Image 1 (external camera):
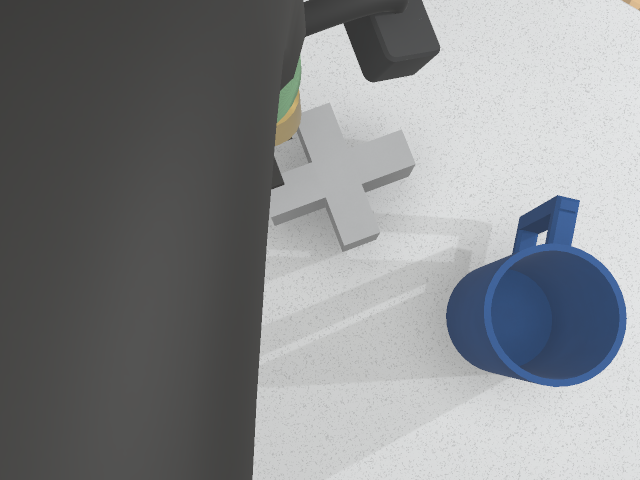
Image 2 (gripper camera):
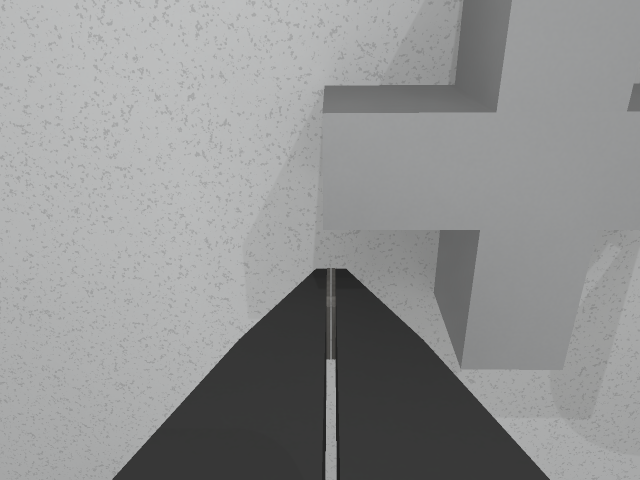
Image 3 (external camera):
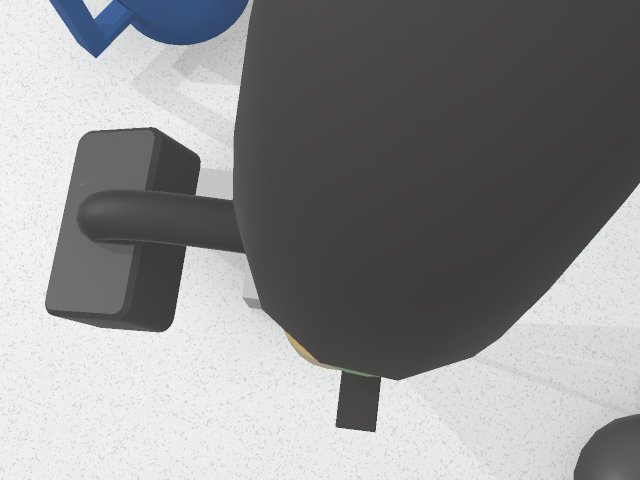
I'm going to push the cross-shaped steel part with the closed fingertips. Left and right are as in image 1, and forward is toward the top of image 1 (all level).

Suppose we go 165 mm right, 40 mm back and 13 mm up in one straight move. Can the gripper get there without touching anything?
No
